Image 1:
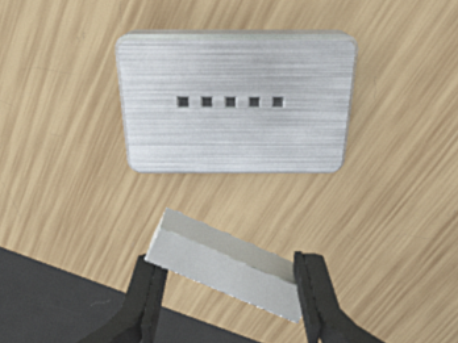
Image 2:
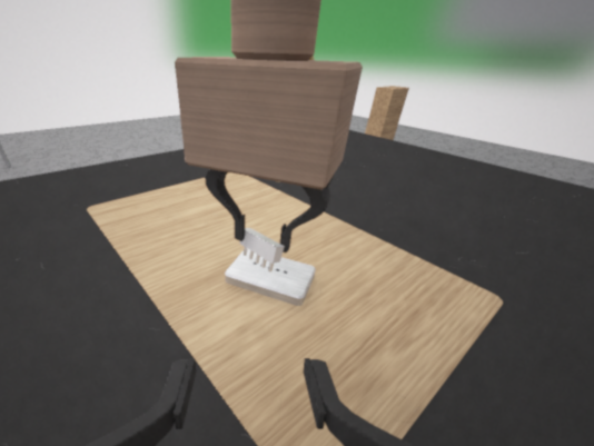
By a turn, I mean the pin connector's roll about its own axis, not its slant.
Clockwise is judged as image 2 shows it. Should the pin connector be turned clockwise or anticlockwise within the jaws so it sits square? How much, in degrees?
25° anticlockwise

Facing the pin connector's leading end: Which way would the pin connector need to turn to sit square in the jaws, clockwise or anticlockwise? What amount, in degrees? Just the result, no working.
25° clockwise

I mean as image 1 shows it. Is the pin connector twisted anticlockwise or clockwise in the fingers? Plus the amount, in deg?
25° clockwise

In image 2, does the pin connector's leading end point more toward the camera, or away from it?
Away
